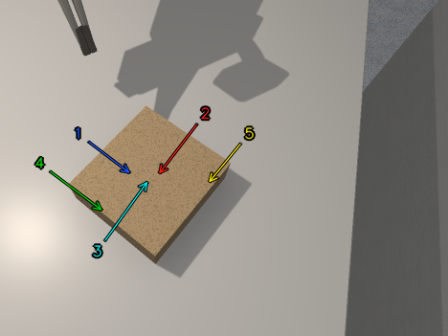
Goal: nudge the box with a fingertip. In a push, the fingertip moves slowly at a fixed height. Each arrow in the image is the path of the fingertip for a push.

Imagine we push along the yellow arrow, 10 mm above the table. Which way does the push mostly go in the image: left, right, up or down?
down

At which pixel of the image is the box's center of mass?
(150, 181)

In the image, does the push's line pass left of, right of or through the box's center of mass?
Right of it

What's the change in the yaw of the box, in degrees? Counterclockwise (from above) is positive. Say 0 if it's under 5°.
-10
